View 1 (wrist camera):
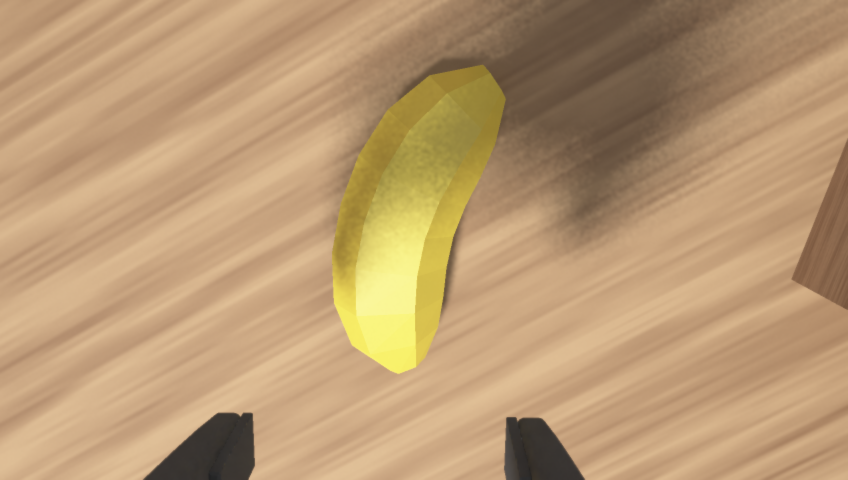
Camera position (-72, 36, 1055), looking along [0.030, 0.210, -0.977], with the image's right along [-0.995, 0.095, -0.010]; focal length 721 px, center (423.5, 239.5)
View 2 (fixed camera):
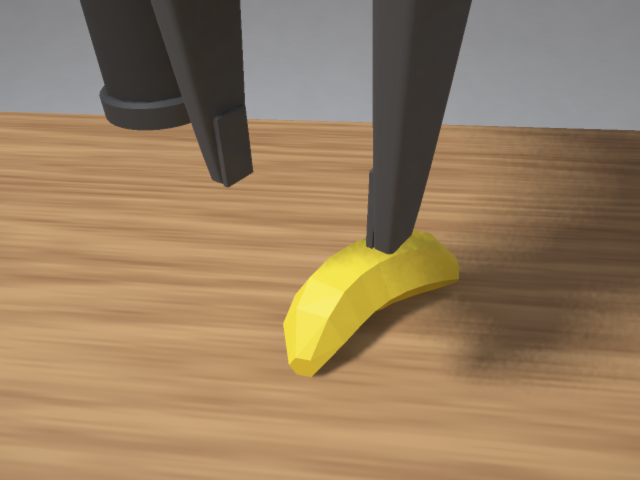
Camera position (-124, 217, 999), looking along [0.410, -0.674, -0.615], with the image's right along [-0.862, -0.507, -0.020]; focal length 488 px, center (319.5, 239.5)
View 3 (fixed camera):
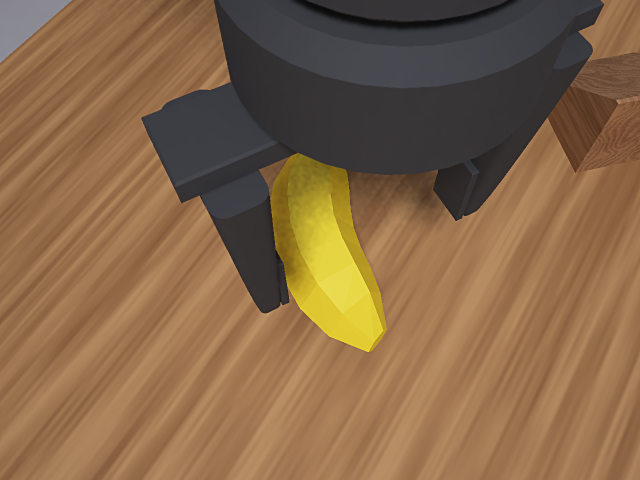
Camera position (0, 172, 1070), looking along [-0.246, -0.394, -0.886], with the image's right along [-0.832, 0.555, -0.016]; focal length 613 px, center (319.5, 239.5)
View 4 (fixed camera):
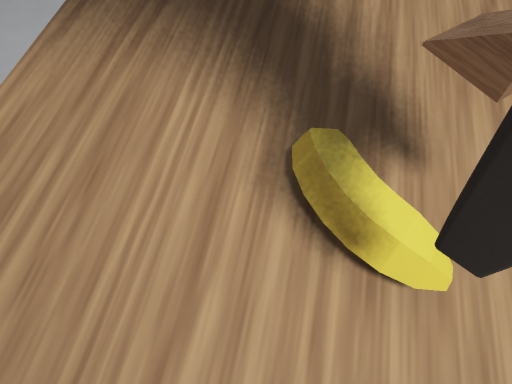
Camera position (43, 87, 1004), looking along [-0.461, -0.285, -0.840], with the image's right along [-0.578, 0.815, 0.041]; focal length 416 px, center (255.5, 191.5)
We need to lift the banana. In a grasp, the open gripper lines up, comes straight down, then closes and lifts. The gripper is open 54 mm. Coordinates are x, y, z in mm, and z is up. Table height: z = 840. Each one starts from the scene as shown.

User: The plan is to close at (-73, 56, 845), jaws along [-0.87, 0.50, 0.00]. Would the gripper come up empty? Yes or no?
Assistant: No

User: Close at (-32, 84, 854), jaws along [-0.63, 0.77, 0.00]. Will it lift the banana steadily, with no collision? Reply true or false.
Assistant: false

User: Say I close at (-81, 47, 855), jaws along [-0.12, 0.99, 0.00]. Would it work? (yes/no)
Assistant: no

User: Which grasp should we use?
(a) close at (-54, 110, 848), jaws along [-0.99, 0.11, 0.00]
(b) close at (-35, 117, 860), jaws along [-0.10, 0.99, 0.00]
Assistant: (a)

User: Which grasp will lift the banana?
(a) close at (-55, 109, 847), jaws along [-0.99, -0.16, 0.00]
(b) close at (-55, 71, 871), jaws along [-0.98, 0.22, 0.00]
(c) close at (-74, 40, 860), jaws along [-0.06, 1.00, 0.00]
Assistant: (a)

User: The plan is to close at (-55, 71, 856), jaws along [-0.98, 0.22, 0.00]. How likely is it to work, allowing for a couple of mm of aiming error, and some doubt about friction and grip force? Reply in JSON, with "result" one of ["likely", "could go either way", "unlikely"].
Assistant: {"result": "could go either way"}
